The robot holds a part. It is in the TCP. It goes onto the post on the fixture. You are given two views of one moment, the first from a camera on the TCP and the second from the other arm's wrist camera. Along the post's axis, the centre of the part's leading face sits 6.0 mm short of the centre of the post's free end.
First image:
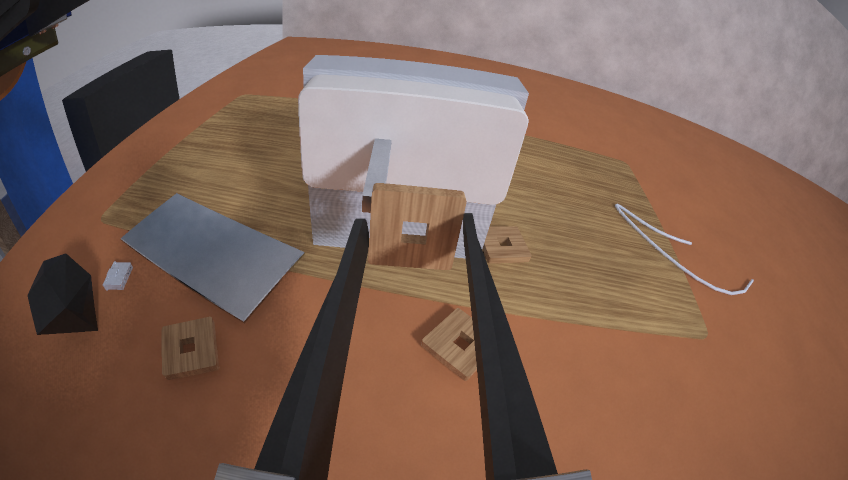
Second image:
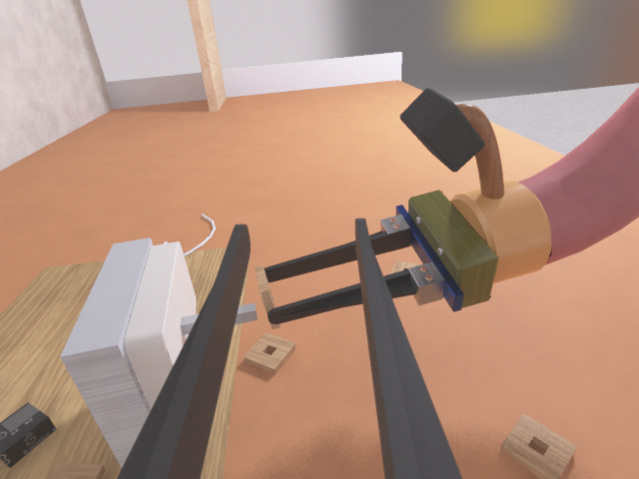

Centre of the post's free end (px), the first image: (372, 204)
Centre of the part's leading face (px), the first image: (414, 224)
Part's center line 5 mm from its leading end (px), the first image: (414, 232)
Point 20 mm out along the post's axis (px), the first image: (366, 240)
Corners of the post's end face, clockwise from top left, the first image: (362, 195), (383, 197), (382, 214), (361, 212)
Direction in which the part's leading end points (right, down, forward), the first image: [-0.04, -0.59, 0.81]
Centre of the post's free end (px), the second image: (256, 311)
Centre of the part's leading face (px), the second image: (263, 298)
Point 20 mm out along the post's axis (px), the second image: (286, 305)
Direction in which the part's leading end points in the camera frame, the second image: [-0.95, 0.28, -0.10]
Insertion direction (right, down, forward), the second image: [-0.97, 0.18, -0.14]
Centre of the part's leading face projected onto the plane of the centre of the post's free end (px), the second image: (254, 299)
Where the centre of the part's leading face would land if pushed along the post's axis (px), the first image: (414, 214)
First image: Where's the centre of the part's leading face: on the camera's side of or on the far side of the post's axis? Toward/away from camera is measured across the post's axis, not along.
Far side
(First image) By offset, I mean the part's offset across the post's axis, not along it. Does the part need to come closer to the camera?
Yes.
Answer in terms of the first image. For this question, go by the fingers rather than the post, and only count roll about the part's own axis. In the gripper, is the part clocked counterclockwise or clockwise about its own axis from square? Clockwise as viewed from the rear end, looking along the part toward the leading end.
Clockwise
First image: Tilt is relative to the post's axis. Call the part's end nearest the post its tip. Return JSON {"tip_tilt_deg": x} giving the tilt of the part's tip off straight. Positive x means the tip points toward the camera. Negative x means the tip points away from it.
{"tip_tilt_deg": -7}
